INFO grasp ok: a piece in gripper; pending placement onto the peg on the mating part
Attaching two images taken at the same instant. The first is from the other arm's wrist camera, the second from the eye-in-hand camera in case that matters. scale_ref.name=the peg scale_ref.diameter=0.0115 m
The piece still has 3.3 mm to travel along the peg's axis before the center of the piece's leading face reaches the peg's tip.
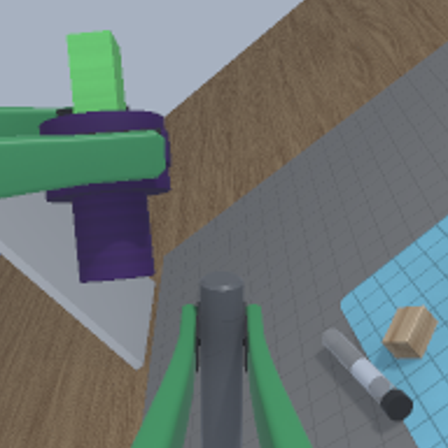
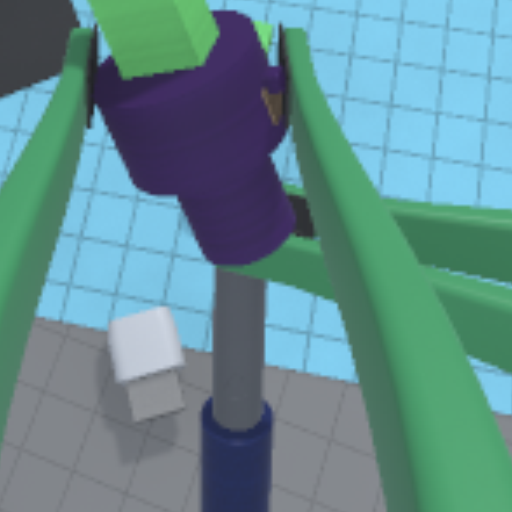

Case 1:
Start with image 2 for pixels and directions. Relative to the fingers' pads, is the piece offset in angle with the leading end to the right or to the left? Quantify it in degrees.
right, 21 deg
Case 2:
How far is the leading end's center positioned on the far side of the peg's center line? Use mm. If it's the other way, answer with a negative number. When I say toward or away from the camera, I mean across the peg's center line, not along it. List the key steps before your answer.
Image 2: leading end at x=248, y=233, peg at x=242, y=166
Image 1: leading end at x=117, y=278, peg at x=221, y=278
Let g be the gap along the axis, d the offset away from image 2's camera, and s the offset to the right in image 2
s ≈ 1.4 mm
In image 2 it looks -11.9 mm out along the axis: 0.83 g + 0.55 d = -11.9
In image 1 it looks -25.3 mm across the axis (right is positive): 0.96 d + 0.27 s = -25.3
Solving: g = 3.4 mm, d = -26.7 mm
Final answer: -26.7
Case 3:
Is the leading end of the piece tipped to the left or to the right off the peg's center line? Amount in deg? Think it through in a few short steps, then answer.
Leading end at x=248, y=233
30 mm back along its center line: x=189, y=96
If it were straight, that would be at x=252, y=88
The difference has a component of 62.7 px to the left
At about 5.81 px/mm, that's 62.7 / 5.81 = 10.8 mm
Its rear end leans asin(10.8 / 30) = 21° that way, so its leading end points to the right
Final answer: right, 21 deg
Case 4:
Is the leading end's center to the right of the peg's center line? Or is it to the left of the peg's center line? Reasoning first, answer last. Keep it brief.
Leading end at x=248, y=233, peg at x=242, y=166
Gap along the axis ≈ 3.3 mm
Pushed straight on, it lands at x=247, y=248
Its miss has a component of 7.0 px to the right
Scale that way ≈ 5.16 px/mm
Offset = 7.0 / 5.16 = 1.4 mm
Final answer: right
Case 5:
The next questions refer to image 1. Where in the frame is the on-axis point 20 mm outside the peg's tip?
x=221, y=203
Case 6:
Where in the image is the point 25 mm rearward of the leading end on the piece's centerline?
x=107, y=177
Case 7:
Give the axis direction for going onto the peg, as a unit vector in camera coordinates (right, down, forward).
[0.00, 0.94, 0.35]
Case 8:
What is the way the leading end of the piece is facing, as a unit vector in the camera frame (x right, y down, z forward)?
[0.10, 1.00, 0.00]
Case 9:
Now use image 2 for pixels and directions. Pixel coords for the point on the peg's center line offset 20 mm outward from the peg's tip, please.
x=244, y=80
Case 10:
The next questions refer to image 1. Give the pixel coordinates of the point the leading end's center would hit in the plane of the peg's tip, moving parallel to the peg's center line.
x=118, y=291
